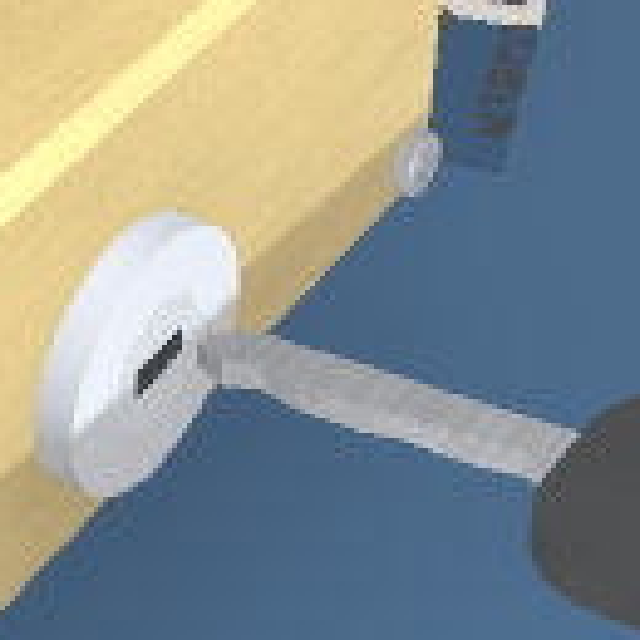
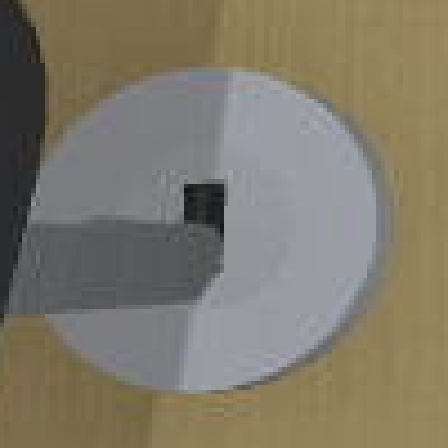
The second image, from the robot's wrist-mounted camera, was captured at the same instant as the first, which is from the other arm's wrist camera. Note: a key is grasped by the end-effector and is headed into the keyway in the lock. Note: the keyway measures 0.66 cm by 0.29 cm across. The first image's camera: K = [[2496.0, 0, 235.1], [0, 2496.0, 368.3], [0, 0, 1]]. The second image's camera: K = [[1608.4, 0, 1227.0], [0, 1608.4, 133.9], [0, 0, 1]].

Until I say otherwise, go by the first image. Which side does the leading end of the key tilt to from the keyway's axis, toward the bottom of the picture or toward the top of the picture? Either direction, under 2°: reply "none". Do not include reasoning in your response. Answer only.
down
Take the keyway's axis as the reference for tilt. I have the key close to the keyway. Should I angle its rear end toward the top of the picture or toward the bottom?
Bottom
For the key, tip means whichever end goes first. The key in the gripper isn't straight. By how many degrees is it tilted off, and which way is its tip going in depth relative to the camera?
2°, tip away from the camera
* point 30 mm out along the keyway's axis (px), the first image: (484, 519)
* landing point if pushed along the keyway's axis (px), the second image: (222, 257)
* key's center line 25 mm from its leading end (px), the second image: (39, 256)
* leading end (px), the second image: (203, 255)
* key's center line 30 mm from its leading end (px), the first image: (547, 460)
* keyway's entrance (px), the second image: (203, 227)
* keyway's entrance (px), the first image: (158, 363)
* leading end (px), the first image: (202, 349)
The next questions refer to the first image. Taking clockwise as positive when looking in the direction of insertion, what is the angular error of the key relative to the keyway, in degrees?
10°
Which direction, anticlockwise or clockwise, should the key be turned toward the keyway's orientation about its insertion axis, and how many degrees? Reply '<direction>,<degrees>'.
anticlockwise,10
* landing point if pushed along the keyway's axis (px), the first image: (173, 335)
